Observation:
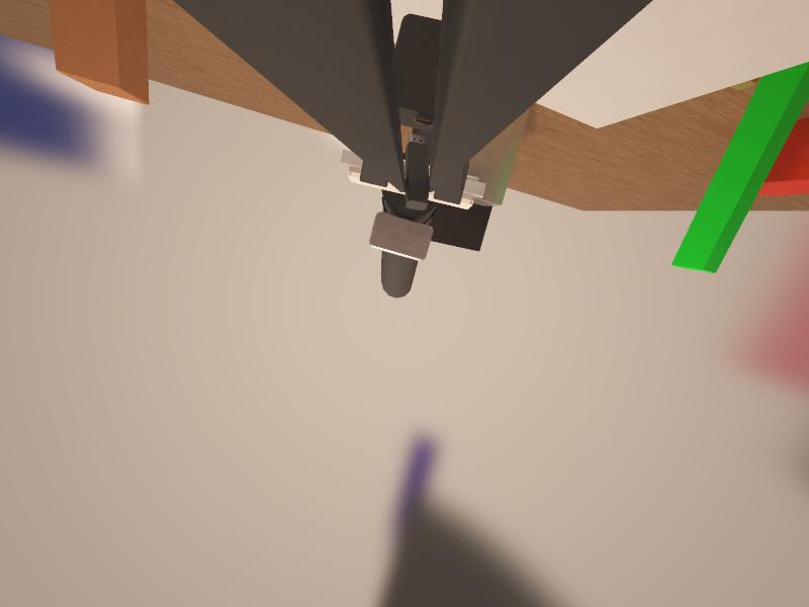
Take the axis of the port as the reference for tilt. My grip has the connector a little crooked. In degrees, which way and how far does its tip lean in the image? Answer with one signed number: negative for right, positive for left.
11°
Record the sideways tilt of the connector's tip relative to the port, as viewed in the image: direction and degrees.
Left, 11°
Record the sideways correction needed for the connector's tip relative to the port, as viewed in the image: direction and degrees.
Right, 11°
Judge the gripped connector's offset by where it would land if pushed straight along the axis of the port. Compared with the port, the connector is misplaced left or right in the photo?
Left
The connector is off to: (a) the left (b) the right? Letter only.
a
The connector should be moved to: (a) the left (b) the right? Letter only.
b
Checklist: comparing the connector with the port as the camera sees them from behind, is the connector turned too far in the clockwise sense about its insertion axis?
Yes
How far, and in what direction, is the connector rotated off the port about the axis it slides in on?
13 degrees clockwise
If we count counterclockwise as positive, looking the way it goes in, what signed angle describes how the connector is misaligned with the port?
-13°
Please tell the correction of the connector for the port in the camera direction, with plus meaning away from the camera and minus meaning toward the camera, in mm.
-3 mm
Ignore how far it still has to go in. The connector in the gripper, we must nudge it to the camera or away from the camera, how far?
To the camera, 3 mm.
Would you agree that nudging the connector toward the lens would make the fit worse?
No
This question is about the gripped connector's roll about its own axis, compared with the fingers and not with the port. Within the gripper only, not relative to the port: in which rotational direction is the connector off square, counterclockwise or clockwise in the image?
Clockwise
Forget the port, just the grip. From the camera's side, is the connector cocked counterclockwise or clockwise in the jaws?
clockwise
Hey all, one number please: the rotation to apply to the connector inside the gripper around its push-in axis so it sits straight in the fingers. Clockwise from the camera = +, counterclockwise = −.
-18°
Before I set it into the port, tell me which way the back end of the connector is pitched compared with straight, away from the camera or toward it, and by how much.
Toward the camera by 11°
